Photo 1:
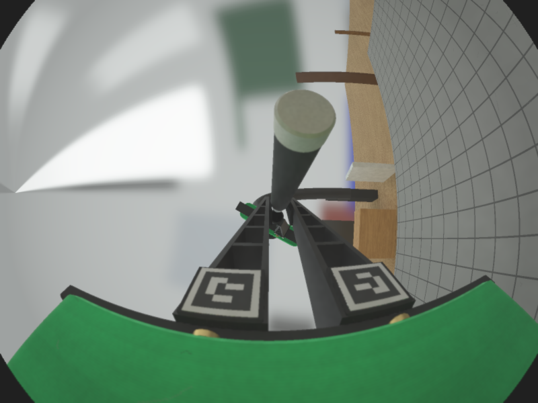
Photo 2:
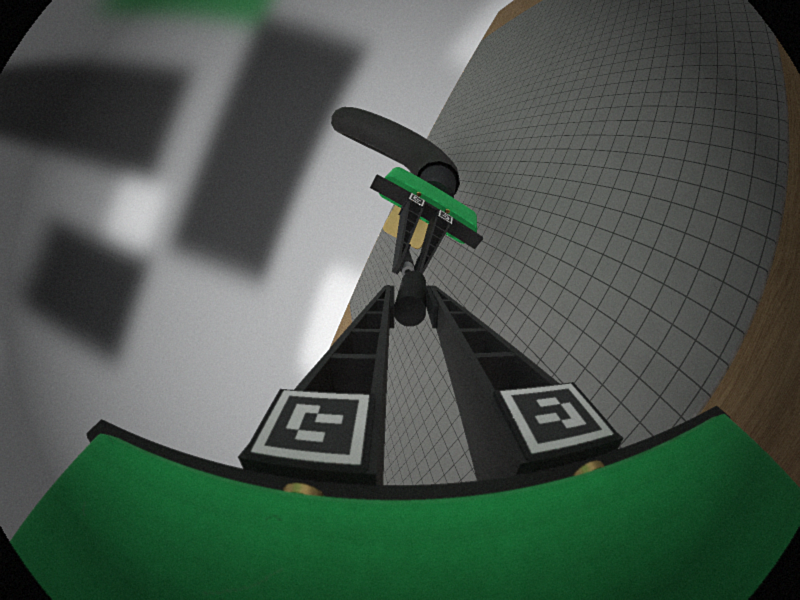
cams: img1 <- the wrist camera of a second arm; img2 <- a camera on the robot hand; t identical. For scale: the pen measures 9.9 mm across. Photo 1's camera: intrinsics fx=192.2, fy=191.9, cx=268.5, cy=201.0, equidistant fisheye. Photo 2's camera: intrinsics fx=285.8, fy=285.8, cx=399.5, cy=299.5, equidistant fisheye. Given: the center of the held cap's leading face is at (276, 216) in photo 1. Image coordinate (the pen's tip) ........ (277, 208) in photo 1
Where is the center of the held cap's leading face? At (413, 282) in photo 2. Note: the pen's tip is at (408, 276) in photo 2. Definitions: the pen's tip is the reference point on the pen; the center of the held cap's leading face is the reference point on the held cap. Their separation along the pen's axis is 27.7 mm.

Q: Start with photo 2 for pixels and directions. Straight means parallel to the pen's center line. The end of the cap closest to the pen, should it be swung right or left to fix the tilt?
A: It should be swung left.
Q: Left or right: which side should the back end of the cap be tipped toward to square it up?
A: Right
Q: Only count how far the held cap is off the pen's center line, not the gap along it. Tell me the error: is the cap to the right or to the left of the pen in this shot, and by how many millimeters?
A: To the right, 2 millimeters
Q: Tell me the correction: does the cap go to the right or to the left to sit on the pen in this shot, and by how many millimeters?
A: To the left, 2 millimeters
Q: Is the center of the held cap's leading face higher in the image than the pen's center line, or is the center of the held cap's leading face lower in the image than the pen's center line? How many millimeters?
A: Higher, 3 mm
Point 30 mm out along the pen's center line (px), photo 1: (276, 213)
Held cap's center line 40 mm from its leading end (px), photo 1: (272, 217)
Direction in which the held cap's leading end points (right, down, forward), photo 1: [0.07, -0.11, -0.99]
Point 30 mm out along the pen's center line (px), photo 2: (411, 288)
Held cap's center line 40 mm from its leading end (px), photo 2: (410, 308)
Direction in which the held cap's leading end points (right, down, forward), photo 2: [0.09, -0.34, 0.94]
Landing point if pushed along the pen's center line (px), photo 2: (411, 272)
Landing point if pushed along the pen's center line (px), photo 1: (277, 212)
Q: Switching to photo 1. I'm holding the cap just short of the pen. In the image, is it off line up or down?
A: down
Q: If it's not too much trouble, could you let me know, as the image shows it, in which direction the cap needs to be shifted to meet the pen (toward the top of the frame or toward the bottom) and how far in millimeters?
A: Toward the top of the frame, 3 mm
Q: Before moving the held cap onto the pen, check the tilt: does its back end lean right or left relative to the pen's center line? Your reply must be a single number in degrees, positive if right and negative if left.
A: -4
